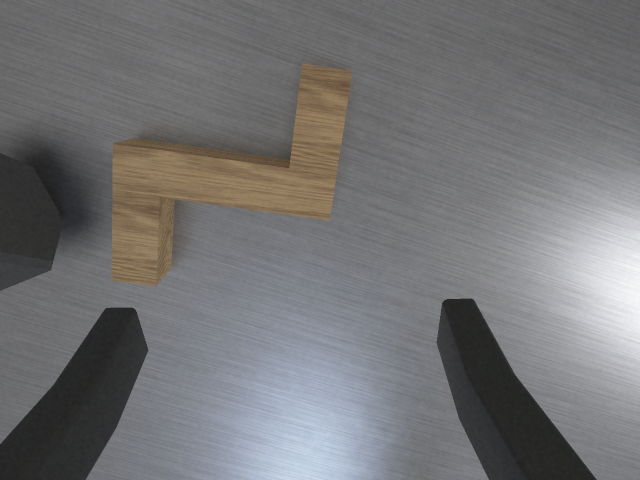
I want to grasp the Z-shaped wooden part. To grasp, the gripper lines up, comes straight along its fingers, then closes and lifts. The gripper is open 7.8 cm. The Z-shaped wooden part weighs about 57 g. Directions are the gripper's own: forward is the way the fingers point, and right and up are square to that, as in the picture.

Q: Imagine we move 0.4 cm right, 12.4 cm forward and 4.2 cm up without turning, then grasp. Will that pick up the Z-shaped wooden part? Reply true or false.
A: true

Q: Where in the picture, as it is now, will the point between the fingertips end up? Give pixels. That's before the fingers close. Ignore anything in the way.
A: (307, 56)
